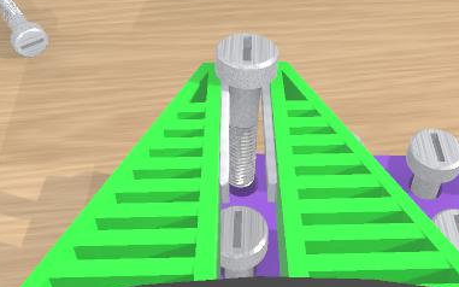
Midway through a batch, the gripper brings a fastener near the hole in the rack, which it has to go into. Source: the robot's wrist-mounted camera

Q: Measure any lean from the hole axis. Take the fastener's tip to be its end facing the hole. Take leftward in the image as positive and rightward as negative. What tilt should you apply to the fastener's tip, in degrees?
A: -3°
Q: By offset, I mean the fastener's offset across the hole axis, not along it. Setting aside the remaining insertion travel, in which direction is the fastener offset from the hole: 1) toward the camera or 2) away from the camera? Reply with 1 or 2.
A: 1
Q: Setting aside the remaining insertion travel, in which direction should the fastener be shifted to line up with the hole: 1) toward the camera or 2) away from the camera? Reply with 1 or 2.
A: 2
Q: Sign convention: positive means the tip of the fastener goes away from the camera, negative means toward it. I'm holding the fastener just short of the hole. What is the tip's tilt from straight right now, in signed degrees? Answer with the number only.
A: -6
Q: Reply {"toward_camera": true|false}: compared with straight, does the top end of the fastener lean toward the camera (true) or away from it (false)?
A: {"toward_camera": false}
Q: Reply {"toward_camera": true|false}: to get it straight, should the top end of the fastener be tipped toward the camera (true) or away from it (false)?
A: {"toward_camera": true}
